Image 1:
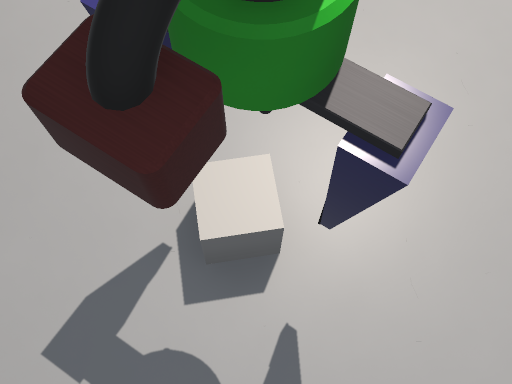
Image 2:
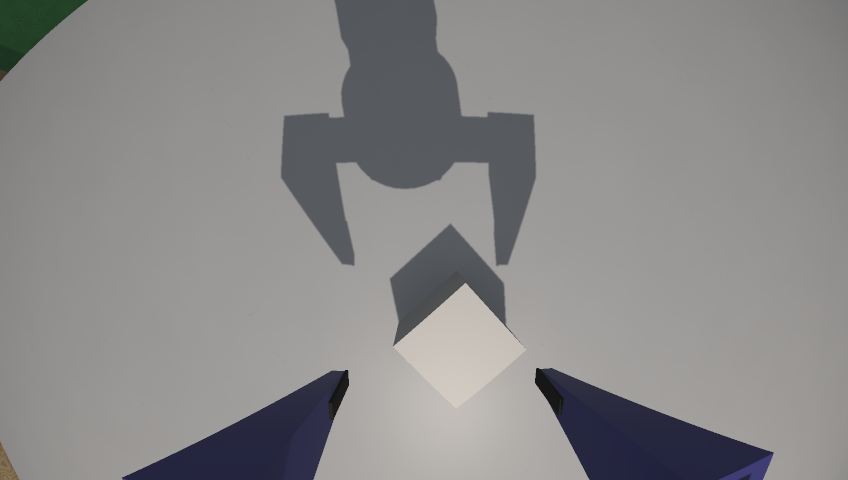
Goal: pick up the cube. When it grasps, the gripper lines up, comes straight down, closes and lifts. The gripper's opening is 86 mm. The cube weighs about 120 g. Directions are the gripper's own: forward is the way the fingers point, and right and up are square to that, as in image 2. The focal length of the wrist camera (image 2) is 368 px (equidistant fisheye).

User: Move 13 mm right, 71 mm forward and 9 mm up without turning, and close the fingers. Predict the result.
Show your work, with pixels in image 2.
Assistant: Open fingertips: [389, 319] and [522, 318]
Their height above the table: 9 mm
Way in: clear.
The fingers overlap it by 42 mm from their tips.
Width at the pads: 70 mm
Once gripped, the pads press on it about 10° from head-on.
Weight: about 120 g
Center of mass: [456, 335], 7 mm horizontally from the middle of where it's gripped
The pads can hold that.
Answer: It's held firmly, and lifts cleanly.
